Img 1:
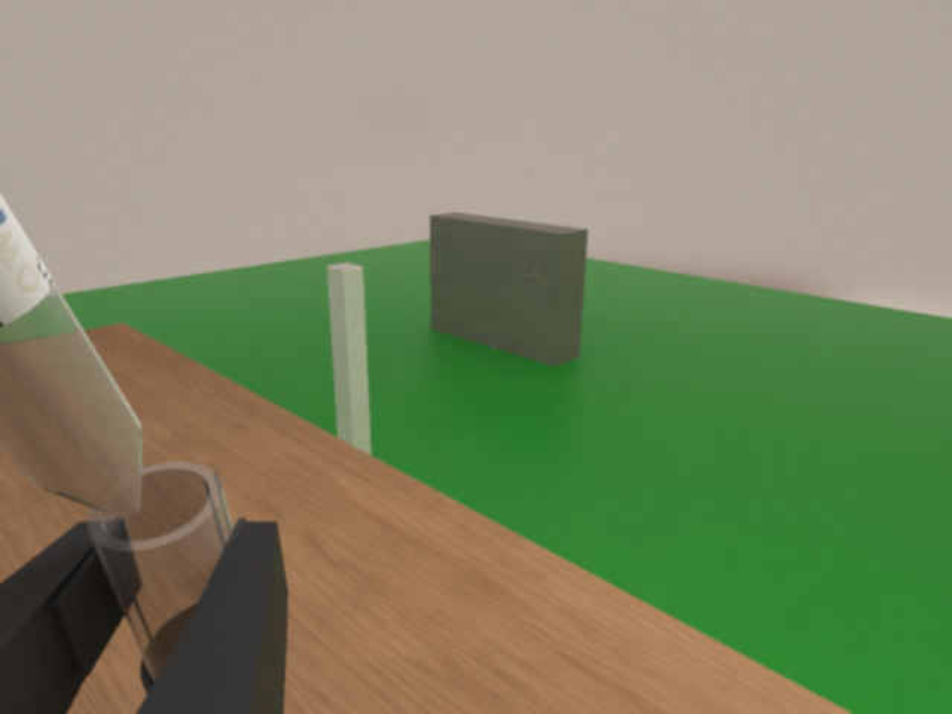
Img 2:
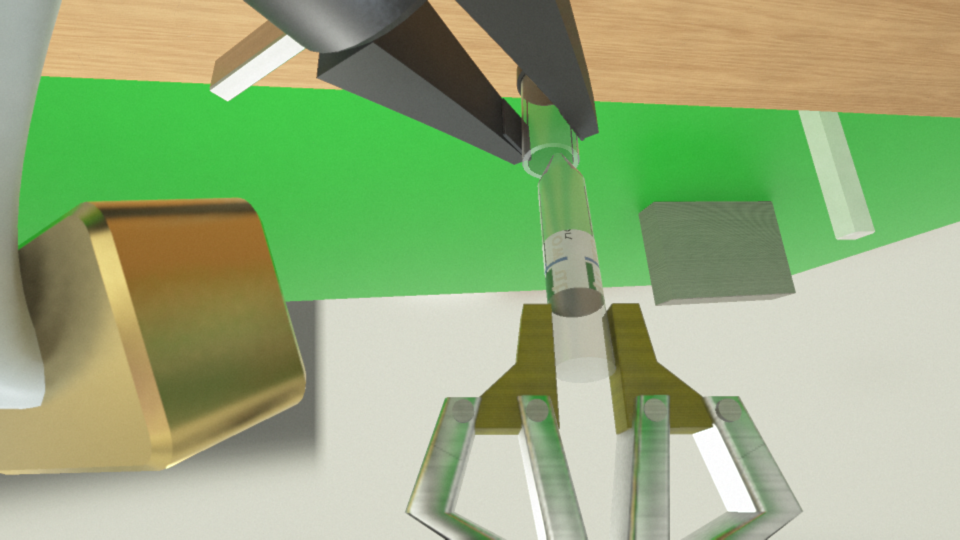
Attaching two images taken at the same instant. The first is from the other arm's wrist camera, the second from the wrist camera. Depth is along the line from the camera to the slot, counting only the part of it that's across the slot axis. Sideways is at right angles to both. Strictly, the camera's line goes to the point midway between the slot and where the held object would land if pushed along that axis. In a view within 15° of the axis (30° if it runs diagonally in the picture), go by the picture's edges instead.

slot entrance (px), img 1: (156, 502)
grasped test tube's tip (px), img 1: (128, 508)
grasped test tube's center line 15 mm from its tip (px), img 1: (77, 435)
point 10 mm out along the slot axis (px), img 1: (137, 448)
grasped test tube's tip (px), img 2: (557, 157)
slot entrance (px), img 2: (550, 162)
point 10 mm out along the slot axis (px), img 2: (552, 188)
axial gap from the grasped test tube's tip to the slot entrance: 0.5 mm
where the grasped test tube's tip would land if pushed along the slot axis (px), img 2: (557, 155)
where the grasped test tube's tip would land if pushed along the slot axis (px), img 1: (129, 510)
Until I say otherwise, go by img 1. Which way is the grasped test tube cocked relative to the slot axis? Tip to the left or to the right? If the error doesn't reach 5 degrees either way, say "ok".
right
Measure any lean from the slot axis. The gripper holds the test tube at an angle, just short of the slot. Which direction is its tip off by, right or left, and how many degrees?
Right, 10 degrees
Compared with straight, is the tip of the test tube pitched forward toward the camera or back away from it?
The tip is pitched back away from the camera.
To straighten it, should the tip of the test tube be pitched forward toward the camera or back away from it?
The tip should be pitched forward toward the camera.
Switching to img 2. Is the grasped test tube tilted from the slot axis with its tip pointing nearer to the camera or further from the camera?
further
